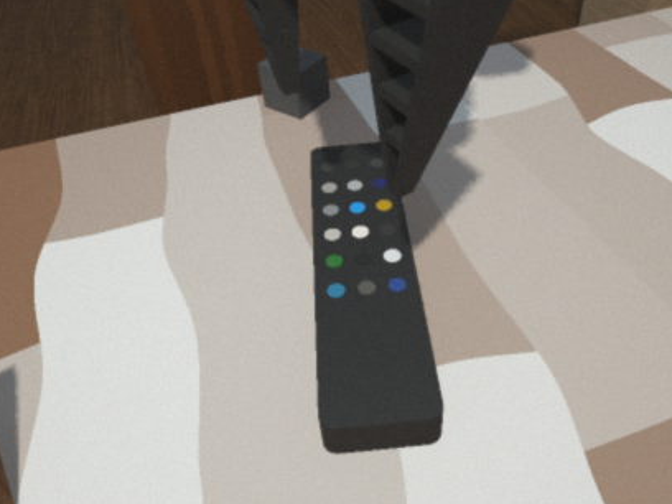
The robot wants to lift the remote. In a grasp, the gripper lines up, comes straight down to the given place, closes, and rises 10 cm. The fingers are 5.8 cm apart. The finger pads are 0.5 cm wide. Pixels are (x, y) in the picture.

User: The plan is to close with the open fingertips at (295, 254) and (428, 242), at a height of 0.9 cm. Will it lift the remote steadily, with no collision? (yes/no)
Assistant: yes
